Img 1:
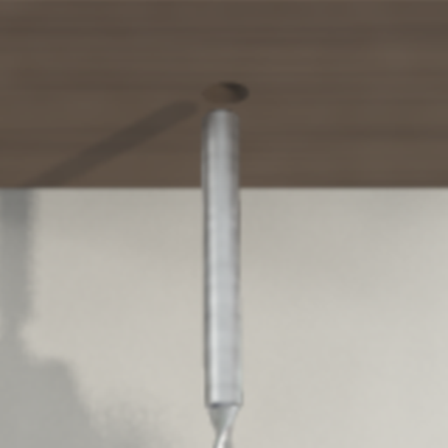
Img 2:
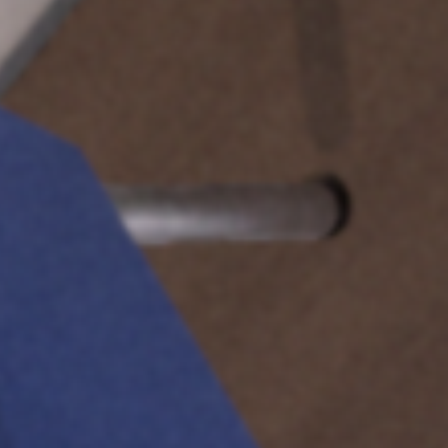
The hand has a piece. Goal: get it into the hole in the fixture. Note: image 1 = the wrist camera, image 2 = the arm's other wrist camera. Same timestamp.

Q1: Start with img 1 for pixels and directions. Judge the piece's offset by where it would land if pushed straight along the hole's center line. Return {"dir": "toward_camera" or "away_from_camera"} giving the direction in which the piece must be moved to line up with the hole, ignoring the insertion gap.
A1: {"dir": "away_from_camera"}
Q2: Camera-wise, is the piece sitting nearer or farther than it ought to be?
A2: nearer
